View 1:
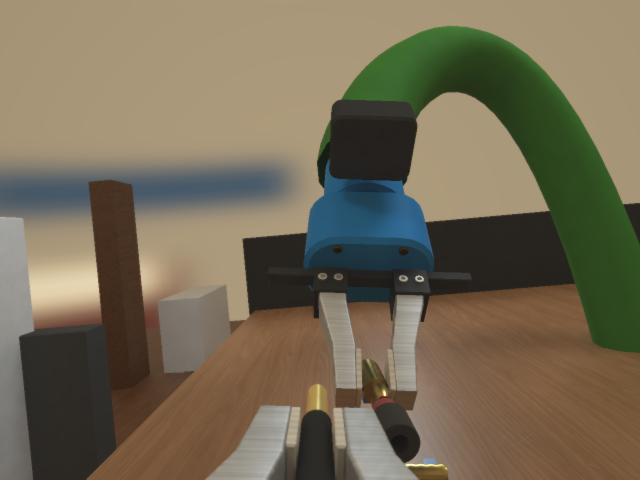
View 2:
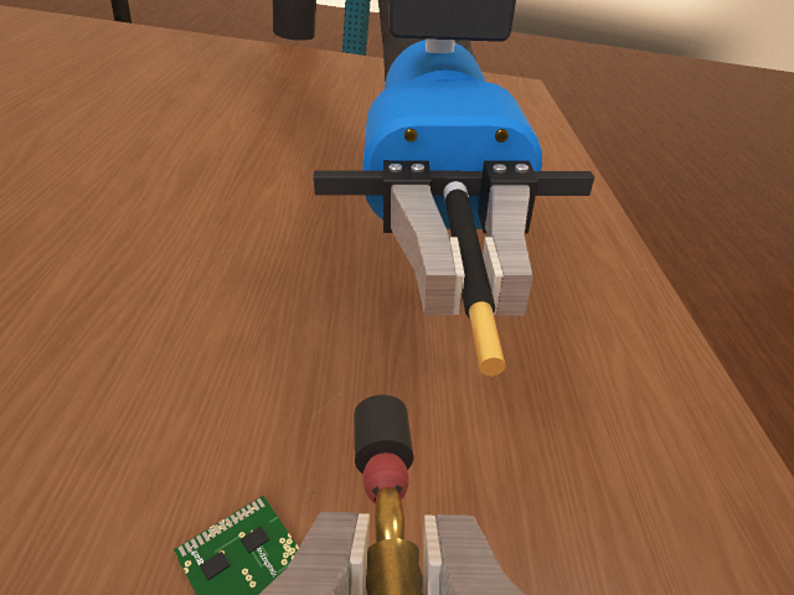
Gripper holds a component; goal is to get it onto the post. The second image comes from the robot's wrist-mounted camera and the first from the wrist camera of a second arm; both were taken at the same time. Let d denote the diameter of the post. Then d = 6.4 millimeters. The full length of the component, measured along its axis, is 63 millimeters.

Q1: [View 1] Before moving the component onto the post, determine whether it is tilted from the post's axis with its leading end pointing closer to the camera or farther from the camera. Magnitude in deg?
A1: farther, 5°
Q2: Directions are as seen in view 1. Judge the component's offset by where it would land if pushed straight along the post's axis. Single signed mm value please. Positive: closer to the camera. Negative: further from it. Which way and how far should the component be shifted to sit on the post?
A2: 22
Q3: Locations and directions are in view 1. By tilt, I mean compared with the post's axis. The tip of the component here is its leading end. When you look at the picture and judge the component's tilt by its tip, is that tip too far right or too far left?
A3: The tip is too far right.
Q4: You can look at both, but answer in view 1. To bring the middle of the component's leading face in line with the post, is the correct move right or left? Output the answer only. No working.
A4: left
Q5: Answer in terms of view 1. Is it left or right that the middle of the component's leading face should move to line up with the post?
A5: left
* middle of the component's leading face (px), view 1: (399, 444)
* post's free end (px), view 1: (317, 393)
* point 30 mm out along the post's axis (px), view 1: (318, 364)
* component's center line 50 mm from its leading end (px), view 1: (371, 380)
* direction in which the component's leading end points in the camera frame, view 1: [0.06, 0.10, -0.99]
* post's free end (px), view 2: (492, 367)
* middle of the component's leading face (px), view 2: (380, 413)
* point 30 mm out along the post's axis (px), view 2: (515, 474)
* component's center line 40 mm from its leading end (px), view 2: (392, 561)
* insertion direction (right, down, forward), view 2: [-0.01, -0.62, 0.78]
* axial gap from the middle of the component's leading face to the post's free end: 1 mm
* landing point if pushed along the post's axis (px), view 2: (380, 410)
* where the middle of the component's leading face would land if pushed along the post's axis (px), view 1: (400, 445)
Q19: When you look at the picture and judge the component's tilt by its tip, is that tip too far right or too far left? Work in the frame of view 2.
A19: The tip is too far left.
